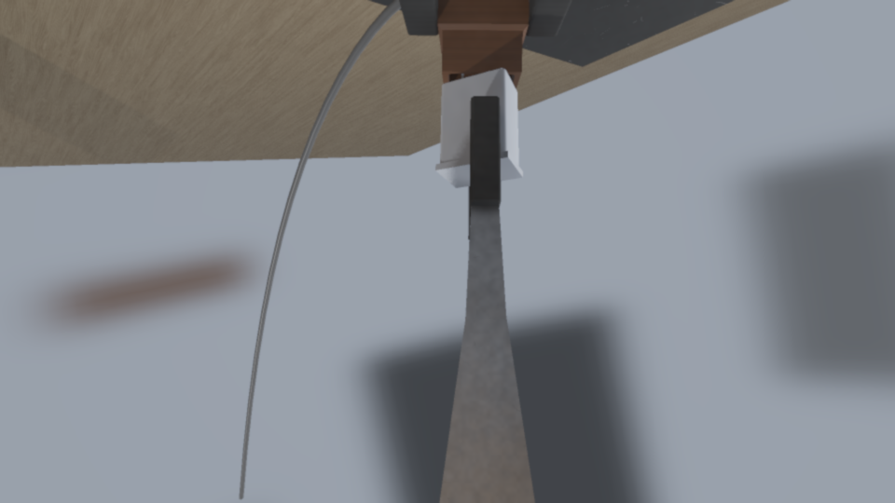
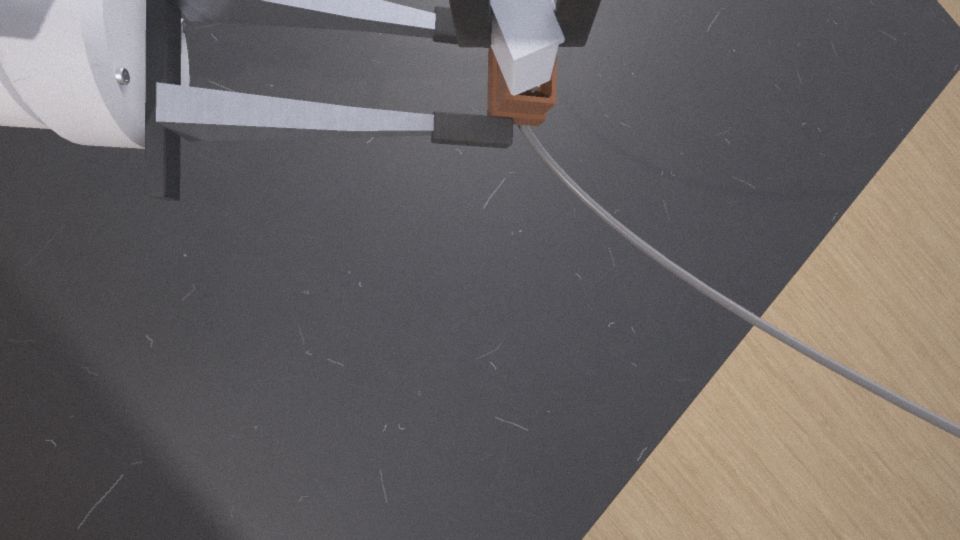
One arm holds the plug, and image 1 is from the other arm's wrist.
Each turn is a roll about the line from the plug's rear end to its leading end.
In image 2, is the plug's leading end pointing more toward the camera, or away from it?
away
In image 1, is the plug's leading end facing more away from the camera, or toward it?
away
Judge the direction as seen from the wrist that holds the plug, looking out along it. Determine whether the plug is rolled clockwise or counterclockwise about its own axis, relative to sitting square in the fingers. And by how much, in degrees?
counterclockwise, 23°
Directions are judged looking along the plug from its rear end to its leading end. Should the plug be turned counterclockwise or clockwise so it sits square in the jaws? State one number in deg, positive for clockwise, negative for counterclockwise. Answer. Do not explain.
+23
